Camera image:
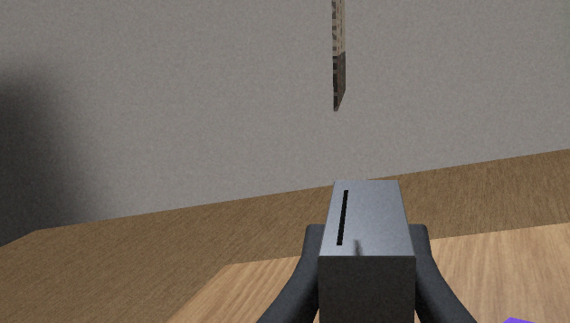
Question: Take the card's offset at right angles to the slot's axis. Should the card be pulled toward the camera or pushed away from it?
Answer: pushed
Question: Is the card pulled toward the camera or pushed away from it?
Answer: pulled
